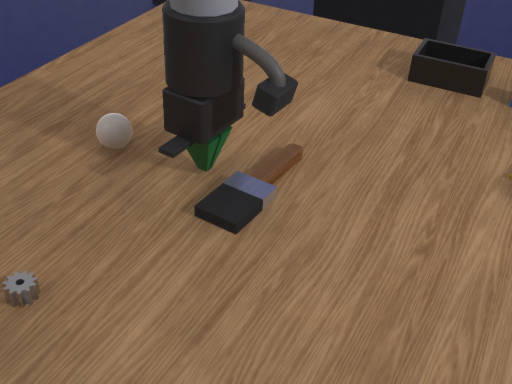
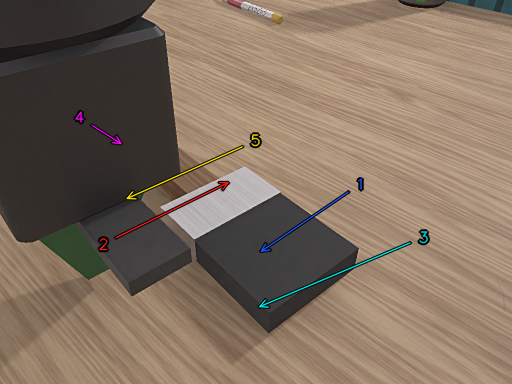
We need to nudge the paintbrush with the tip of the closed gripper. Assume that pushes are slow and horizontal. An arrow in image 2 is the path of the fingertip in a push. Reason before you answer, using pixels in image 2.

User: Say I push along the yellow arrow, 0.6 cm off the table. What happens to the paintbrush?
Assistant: Center of mass: (216, 205)
Path: (242, 146) to (127, 198)
Looking along the push, its line passes 3.0 cm right of the center of mass.
Pushing on the right turns it counterclockwise.
Answer: It slides, and turns counterclockwise by about 35° (seen from above).
